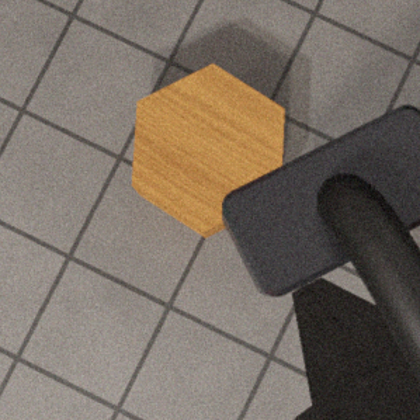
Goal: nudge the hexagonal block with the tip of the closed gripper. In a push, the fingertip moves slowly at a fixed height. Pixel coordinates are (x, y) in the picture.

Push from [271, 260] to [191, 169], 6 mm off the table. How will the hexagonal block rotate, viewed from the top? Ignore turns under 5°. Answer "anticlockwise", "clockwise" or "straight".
clockwise
